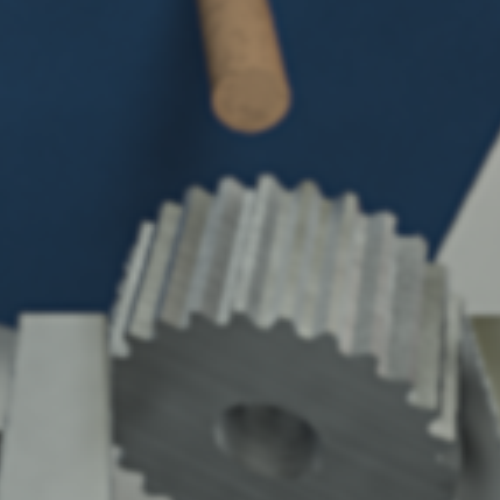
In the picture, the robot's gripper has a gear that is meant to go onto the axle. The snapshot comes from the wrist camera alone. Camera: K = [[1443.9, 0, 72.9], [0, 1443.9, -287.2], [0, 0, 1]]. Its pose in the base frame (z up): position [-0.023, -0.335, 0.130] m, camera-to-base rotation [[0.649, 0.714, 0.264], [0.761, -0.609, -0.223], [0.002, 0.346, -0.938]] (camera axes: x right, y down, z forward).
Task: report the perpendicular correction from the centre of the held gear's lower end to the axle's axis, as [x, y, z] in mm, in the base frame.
[0.5, -0.4, 0.0]
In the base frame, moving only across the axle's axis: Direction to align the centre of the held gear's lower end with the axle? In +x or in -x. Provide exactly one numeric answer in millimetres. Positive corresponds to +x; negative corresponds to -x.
0.5
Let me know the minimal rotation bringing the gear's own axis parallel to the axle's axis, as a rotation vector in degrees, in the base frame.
[-17, 4, 0]
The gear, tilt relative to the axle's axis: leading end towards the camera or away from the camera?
Towards
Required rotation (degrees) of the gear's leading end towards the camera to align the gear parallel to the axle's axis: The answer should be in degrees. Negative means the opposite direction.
-5
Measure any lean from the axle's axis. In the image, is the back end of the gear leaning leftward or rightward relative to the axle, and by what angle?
Leftward, 17°
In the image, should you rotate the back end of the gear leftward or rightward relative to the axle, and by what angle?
Rightward, 17°
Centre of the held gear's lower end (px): [293, 302]
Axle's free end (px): [251, 99]
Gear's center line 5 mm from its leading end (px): [281, 368]
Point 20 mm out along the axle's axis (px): [287, 281]
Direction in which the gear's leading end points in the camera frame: [0.27, -0.46, 0.84]
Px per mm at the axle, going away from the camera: 10.8
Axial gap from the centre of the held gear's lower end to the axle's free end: 22.5 mm
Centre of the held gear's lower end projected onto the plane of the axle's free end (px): [251, 92]
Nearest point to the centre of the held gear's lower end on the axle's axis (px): [292, 309]
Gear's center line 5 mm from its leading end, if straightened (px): [305, 362]
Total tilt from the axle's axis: 18°
